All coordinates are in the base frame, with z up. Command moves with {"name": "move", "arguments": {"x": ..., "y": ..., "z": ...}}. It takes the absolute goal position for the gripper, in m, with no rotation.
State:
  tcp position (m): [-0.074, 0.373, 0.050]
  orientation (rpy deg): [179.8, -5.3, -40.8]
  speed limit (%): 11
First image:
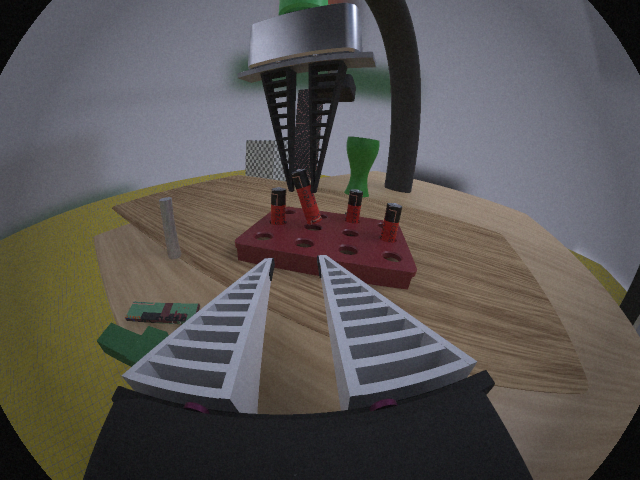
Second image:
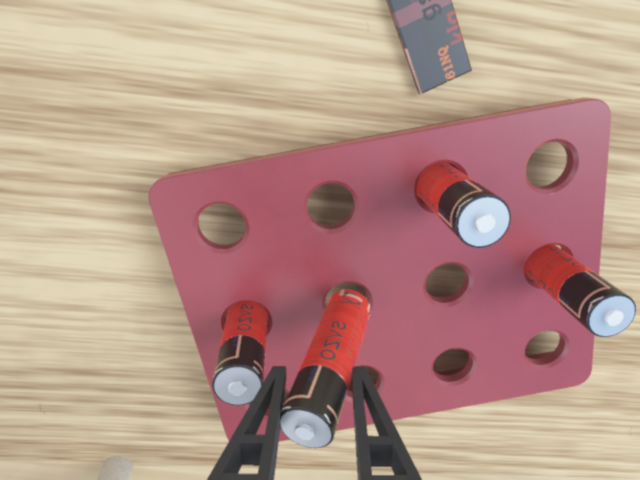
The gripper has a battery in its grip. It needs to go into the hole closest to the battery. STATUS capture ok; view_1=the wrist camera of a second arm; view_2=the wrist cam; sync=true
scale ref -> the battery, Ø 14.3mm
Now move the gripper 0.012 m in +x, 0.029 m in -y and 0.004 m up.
{"name": "move", "arguments": {"x": -0.062, "y": 0.344, "z": 0.054}}

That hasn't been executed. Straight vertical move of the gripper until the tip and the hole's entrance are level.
{"name": "move", "arguments": {"x": -0.074, "y": 0.373, "z": 0.045}}

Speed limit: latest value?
11%
